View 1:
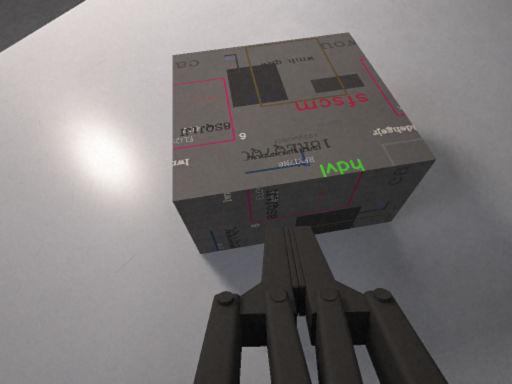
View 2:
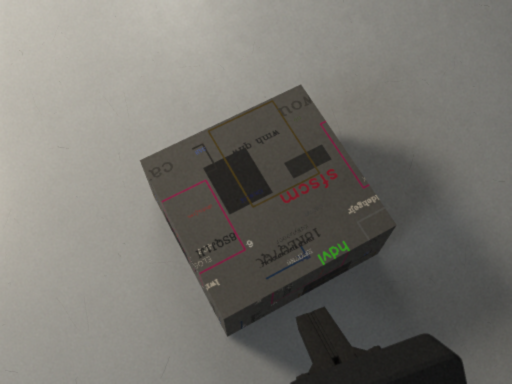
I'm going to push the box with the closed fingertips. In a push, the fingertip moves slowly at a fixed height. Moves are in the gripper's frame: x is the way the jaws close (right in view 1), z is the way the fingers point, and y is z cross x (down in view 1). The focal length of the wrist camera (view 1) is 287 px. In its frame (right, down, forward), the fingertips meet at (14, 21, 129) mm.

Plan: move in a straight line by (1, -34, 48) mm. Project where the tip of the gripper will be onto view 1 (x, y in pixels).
(283, 143)

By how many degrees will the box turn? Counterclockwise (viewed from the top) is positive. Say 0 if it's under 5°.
0

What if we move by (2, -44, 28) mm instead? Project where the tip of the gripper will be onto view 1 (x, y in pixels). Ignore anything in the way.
(287, 130)

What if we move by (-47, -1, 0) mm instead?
(184, 239)

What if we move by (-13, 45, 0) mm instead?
(263, 317)

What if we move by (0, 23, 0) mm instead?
(288, 281)
